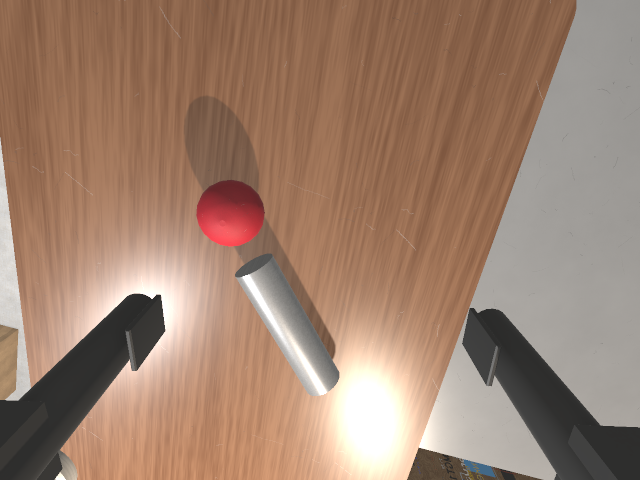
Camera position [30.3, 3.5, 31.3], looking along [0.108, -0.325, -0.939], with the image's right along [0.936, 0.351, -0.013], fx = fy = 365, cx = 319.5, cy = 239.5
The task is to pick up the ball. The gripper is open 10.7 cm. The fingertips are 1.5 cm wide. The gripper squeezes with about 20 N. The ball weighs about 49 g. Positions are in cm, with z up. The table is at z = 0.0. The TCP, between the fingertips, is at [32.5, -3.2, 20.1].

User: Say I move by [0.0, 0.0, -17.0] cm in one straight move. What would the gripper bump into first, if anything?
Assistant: The ball

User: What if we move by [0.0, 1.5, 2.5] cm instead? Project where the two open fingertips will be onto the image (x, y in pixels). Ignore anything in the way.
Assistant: [138, 315] and [523, 331]

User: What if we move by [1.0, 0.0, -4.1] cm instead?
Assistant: [222, 272] and [452, 282]

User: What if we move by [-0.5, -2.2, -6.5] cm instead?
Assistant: [195, 278] and [394, 287]

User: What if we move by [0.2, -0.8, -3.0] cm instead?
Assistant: [191, 293] and [434, 303]
